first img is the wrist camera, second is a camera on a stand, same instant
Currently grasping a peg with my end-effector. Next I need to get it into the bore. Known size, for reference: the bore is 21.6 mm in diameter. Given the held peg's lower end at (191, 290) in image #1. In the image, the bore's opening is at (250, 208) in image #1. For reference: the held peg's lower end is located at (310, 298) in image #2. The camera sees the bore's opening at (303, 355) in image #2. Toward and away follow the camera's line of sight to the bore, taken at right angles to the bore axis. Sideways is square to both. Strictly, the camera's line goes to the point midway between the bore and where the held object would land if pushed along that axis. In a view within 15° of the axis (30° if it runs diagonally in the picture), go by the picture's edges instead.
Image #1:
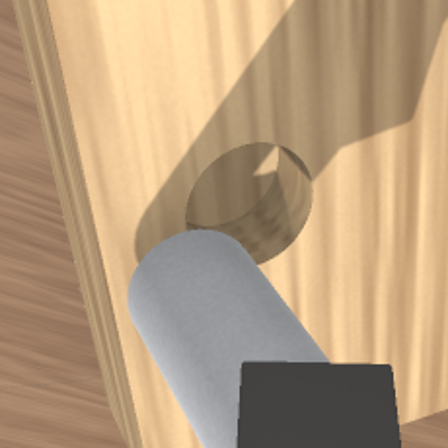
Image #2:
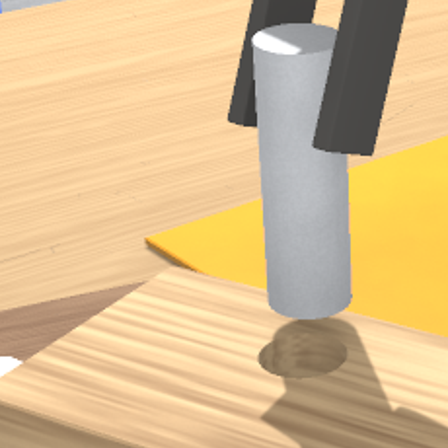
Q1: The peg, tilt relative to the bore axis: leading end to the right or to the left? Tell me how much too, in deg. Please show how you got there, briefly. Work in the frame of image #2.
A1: Leading end at (310, 298)
50 mm back along its center line: (301, 109)
If it were straight, that would be at (298, 108)
The difference has a component of 3.1 px to the right
At about 4.34 px/mm, that's 3.1 / 4.34 = 0.7 mm
Its rear end leans asin(0.7 / 50) = 1° that way, so its leading end points to the left
So: 1° left
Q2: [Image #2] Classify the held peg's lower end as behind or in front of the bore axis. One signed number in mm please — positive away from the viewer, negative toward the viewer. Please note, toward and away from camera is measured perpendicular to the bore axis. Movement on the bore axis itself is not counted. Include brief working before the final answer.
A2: Image #2: leading end at (310, 298), bore at (303, 355)
Image #1: leading end at (191, 290), bore at (250, 208)
Let g be the gap along the axis, d the offset away from image #2's camera, and s the offset to the right in image #2
s ≈ 2.6 mm
In image #2 it looks 13.8 mm out along the axis: 0.87 g + 0.5 d = 13.8
In image #1 it looks -14.7 mm across the axis (right is positive): -0.99 d - 0.14 s = -14.7
Solving: g = 7.5 mm, d = 14.5 mm
So: 14.5
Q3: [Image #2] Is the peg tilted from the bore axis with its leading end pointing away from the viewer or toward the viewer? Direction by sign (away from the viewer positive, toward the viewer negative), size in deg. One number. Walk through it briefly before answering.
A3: If it were straight, the peg would be seen about 62° from end-on
It's seen about 61° from end-on
Its rear end leans 62 - 61 = 1° toward the viewer, so its leading end points away from the viewer
So: 1
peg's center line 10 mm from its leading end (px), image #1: (214, 324)
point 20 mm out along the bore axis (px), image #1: (300, 273)
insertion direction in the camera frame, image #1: [-0.37, -0.65, 0.66]
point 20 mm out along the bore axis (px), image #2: (298, 281)
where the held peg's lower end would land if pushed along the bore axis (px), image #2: (311, 325)
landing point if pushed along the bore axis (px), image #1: (175, 265)
